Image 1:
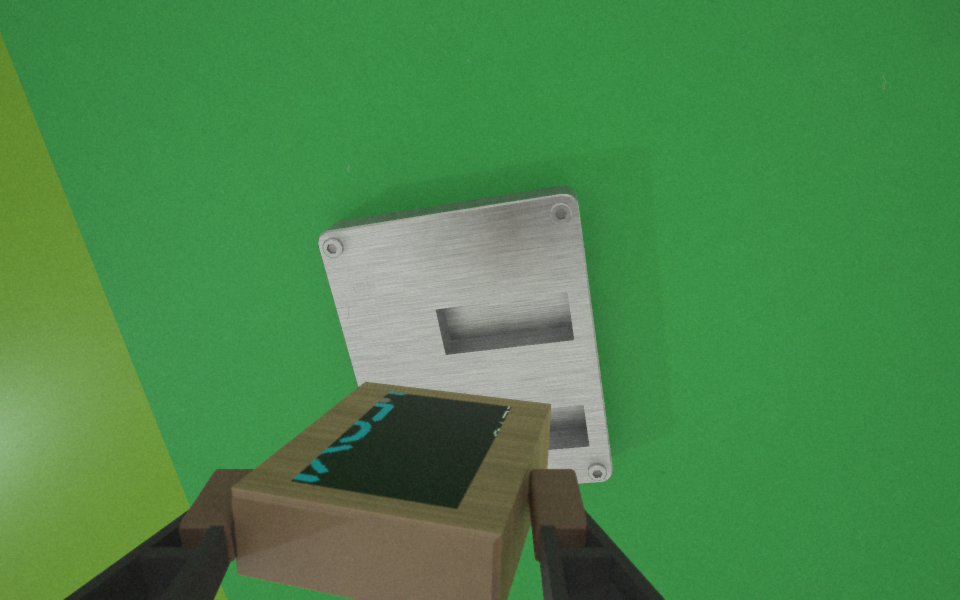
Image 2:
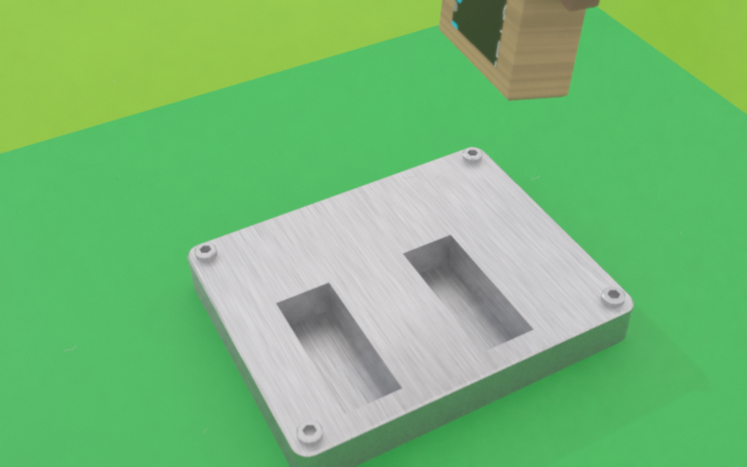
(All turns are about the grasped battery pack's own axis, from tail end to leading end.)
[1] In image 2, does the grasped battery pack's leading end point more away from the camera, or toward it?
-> Away

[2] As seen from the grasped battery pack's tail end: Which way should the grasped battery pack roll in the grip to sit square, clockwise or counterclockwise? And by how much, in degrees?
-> Counterclockwise, 1.6 deg
